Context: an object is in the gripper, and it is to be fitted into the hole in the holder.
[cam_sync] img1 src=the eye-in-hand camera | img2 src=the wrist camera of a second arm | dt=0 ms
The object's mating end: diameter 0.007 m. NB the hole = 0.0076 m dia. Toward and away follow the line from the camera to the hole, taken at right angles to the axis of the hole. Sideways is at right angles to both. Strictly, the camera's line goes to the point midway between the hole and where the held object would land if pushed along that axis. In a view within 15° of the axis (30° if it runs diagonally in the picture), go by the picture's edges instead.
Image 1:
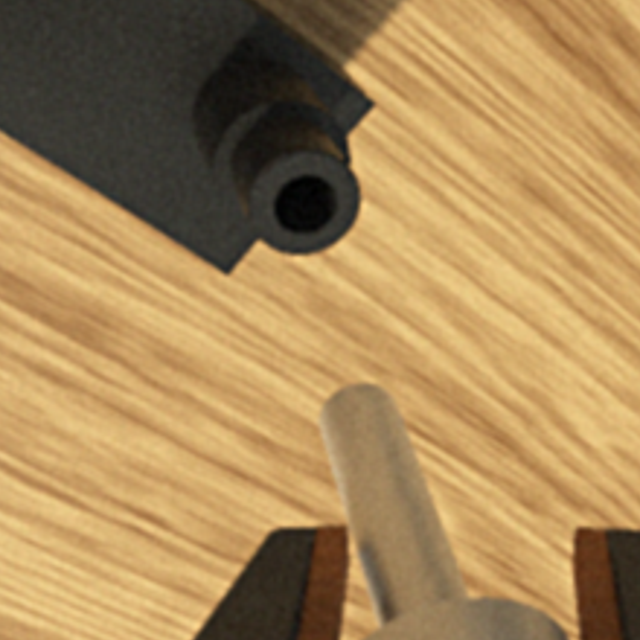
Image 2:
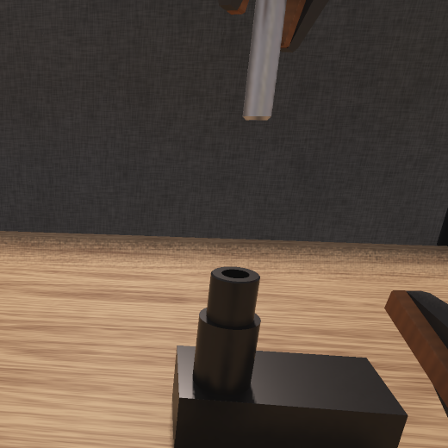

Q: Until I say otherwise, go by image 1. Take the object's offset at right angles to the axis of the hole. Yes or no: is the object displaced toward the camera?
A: No
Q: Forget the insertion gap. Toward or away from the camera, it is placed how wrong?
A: Too far away from the camera
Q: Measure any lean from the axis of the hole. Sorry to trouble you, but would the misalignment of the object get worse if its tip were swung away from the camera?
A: No
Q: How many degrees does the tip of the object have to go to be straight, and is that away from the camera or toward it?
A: 2°, away from the camera
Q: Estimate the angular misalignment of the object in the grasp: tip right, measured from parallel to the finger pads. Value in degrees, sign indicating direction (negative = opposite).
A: -15
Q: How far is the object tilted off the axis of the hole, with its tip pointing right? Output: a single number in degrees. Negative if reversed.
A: 4
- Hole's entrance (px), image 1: (305, 204)
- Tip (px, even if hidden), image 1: (356, 410)
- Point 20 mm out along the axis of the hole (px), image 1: (347, 277)
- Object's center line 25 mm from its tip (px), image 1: (422, 606)
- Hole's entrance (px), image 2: (235, 273)
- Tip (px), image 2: (256, 120)
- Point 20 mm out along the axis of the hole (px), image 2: (245, 202)
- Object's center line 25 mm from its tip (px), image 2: (270, 7)
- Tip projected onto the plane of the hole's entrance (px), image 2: (236, 267)
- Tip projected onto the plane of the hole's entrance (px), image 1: (271, 234)
